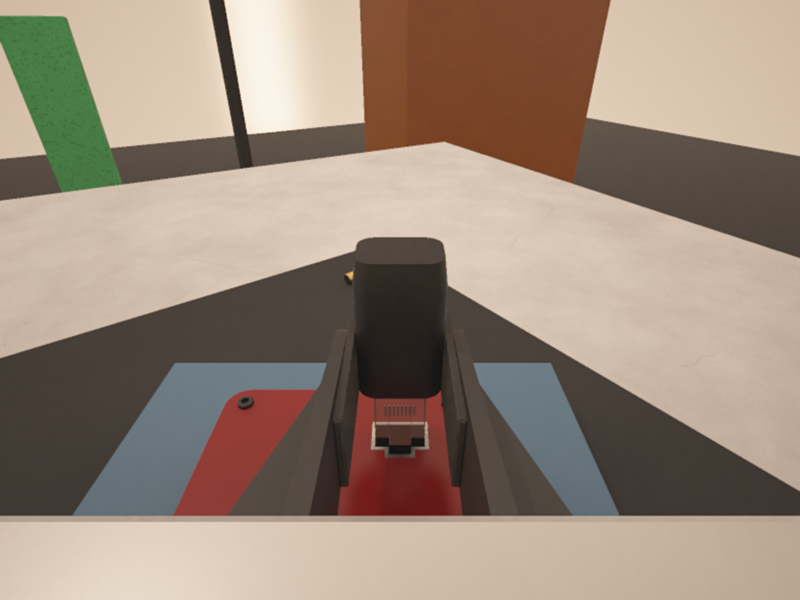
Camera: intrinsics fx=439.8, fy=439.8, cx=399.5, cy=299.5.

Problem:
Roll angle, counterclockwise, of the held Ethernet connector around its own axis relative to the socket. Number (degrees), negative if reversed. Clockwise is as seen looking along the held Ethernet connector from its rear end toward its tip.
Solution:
0.0
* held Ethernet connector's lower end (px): [399, 427]
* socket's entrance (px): [399, 435]
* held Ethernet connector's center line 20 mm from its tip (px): [399, 362]
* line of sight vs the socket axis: 41.3°
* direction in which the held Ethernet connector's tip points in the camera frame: [0.00, 0.85, 0.52]
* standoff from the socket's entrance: 2.8 mm
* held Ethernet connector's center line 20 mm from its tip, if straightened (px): [399, 362]
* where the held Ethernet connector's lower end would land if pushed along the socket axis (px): [399, 435]
